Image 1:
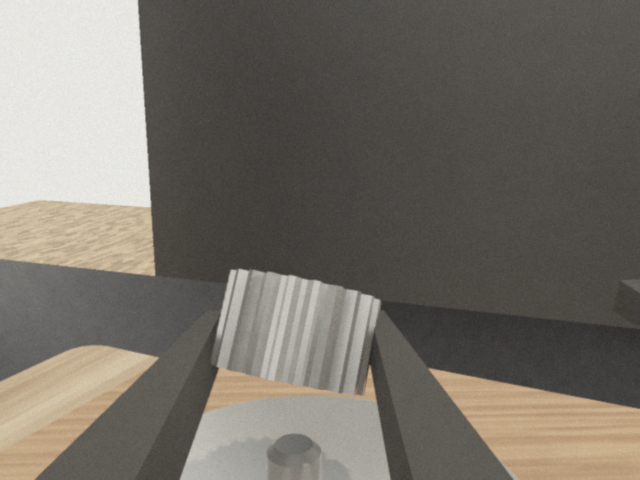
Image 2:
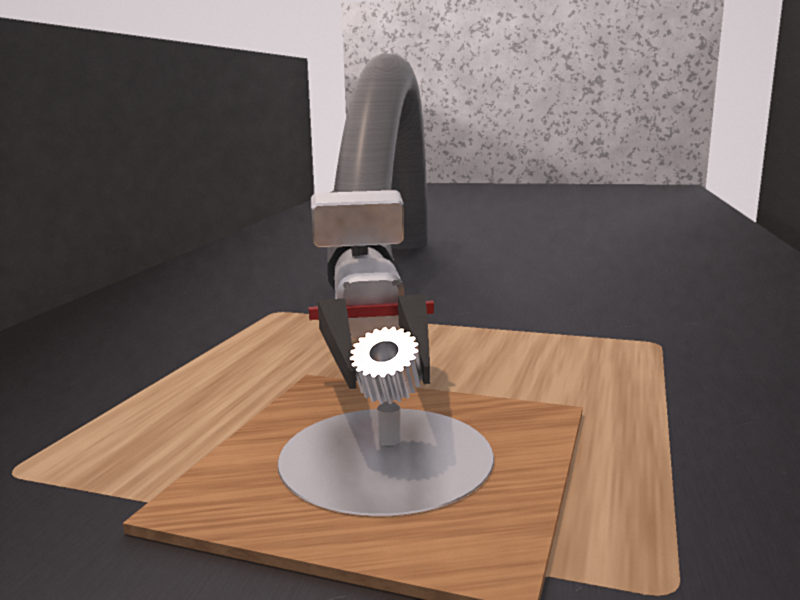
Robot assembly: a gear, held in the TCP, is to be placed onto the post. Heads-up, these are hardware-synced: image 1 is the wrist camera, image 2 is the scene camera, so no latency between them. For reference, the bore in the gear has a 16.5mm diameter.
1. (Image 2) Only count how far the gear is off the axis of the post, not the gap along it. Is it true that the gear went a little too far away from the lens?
No

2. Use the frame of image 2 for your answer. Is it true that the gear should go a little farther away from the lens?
Yes

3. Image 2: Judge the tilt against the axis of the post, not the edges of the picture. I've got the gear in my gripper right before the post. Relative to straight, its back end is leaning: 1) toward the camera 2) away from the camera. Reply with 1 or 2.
1

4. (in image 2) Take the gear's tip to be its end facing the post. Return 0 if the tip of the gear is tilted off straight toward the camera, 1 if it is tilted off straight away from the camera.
1

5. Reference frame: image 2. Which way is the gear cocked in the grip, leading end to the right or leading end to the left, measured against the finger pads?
right

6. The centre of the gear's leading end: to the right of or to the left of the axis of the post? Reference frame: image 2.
right

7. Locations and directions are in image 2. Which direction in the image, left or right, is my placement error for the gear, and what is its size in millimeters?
Right, 1.7 mm

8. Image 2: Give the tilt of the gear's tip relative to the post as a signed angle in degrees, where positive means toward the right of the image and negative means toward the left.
+9.2°

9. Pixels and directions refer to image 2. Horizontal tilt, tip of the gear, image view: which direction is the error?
Right
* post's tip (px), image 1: [293, 443]
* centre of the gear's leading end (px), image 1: [286, 378]
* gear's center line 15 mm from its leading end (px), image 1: [299, 315]
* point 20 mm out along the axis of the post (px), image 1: [293, 365]
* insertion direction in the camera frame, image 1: [0.00, 0.97, 0.23]
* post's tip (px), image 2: [388, 404]
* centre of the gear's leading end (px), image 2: [391, 378]
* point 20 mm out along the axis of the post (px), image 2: [387, 371]
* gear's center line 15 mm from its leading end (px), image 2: [386, 360]
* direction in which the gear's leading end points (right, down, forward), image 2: [0.17, 0.74, 0.65]
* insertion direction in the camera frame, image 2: [0.02, 0.96, 0.28]
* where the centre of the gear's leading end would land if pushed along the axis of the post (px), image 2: [391, 405]
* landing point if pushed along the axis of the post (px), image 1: [287, 440]

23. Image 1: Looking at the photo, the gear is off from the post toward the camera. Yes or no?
No

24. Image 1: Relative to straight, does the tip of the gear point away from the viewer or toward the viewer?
toward

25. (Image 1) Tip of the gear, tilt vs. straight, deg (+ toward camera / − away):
23.2°
